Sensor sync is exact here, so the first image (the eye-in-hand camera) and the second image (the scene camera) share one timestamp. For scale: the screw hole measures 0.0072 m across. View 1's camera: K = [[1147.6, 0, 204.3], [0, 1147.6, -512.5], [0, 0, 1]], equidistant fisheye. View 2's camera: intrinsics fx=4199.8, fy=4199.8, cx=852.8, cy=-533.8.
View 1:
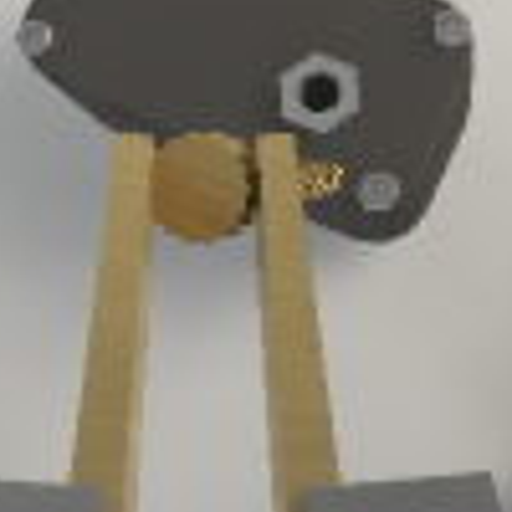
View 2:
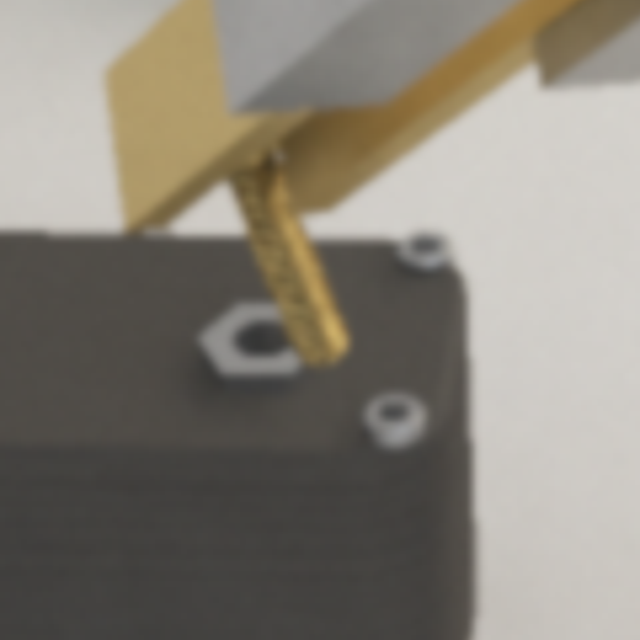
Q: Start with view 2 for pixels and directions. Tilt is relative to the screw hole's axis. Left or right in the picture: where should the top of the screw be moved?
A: Right

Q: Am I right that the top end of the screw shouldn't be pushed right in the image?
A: No

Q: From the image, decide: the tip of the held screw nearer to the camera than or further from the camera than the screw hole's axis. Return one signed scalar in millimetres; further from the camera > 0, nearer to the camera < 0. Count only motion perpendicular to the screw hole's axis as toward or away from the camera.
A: -15.8

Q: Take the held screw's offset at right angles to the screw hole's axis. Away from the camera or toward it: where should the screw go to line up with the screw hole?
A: Away from it

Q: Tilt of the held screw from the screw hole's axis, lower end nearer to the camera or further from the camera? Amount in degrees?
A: Further, 15°
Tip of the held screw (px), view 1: (324,178)
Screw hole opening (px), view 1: (319,92)
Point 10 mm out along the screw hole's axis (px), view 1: (312,78)
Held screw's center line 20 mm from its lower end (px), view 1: (272,182)
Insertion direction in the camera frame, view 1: [0.19, 0.69, 0.70]
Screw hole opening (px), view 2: (264,338)
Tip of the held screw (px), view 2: (322,345)
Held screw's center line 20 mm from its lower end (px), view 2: (276,229)
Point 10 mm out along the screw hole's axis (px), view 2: (260,264)
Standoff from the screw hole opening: 10.0 mm
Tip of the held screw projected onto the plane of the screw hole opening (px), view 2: (326,421)
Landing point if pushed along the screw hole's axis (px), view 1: (330,188)

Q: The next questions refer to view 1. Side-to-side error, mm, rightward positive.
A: 1.2 mm
